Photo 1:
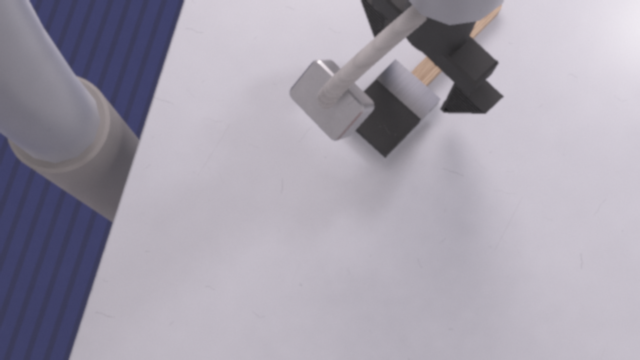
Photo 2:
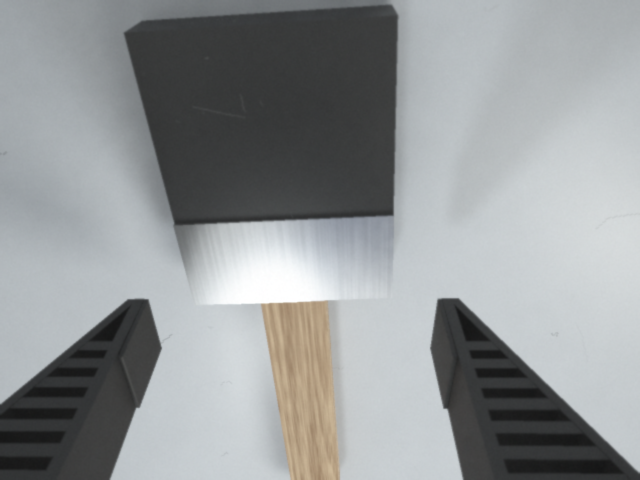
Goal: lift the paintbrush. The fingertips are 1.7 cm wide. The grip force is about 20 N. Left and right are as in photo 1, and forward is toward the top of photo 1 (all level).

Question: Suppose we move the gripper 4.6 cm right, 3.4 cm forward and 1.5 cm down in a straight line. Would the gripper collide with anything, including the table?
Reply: No
